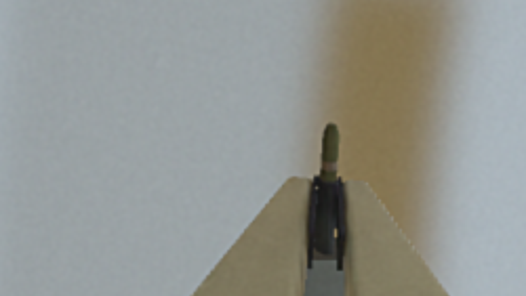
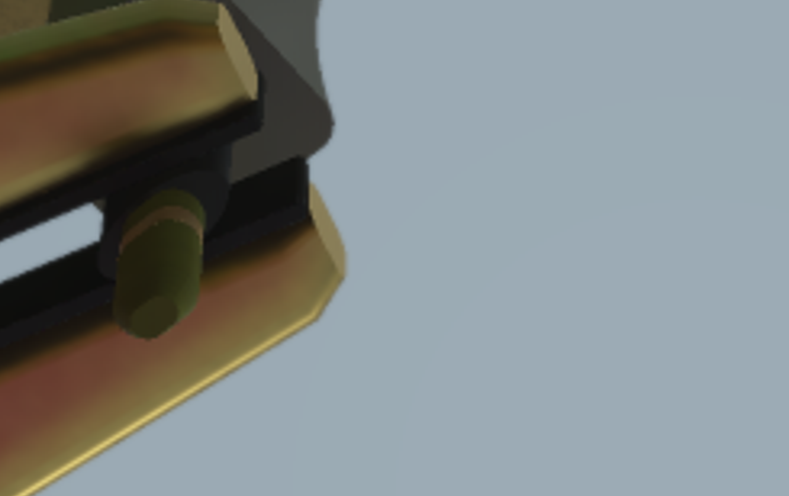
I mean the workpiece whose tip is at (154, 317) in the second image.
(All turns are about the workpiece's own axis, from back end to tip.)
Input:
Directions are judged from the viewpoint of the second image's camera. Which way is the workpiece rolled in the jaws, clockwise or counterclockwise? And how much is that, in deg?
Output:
Counterclockwise, 16 degrees
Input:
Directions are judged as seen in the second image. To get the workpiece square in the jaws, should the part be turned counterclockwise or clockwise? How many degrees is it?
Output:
Clockwise, 16 degrees
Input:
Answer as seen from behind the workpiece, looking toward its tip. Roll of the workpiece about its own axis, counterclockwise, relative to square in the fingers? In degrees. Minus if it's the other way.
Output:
-16
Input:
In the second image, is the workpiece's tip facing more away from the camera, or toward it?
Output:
Toward
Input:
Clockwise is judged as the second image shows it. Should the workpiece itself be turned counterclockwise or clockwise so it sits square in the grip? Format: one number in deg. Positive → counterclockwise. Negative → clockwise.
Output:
-16
